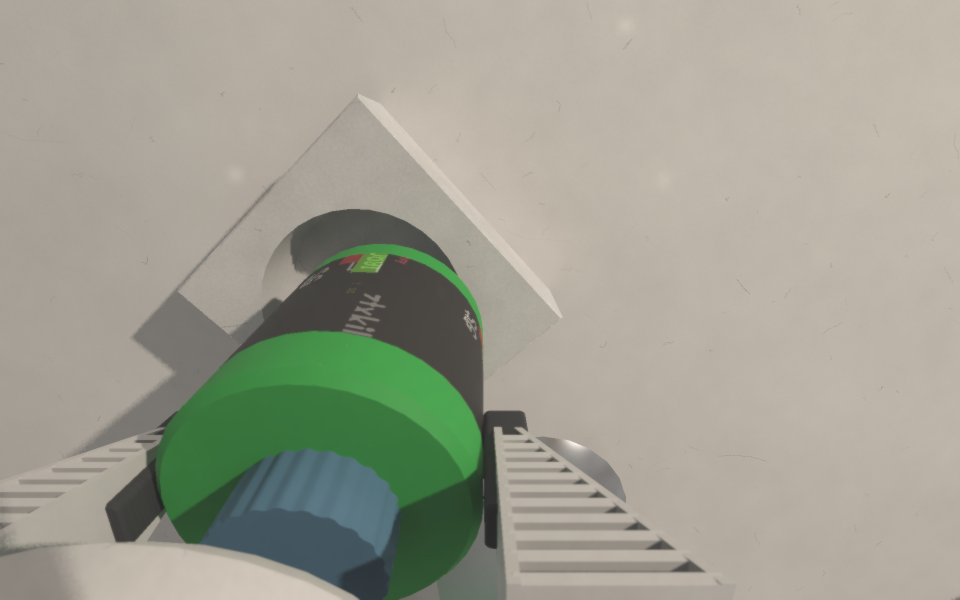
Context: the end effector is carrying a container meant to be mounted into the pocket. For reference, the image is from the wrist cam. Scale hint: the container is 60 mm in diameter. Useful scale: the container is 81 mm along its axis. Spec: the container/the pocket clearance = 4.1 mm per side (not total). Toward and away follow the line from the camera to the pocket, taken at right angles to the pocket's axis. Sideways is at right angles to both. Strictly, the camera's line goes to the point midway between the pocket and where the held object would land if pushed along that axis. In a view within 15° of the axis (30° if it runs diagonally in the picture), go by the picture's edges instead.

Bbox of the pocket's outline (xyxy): [261, 209, 464, 400]
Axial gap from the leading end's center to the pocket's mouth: 7.4 mm
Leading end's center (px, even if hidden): x=390, y=331
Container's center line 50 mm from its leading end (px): x=348, y=438
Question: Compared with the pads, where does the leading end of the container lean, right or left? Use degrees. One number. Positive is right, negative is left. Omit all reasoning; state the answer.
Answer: 0
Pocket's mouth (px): x=363, y=311
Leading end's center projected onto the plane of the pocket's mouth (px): x=394, y=322
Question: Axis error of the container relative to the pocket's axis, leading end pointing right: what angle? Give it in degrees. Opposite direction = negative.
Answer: -3
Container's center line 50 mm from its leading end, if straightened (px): x=346, y=420
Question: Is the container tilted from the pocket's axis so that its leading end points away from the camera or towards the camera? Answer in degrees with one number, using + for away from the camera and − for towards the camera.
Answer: -5
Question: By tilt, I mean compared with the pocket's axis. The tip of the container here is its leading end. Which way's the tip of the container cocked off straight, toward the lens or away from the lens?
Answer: Toward
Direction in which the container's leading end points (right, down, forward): [0.00, -0.41, 0.91]
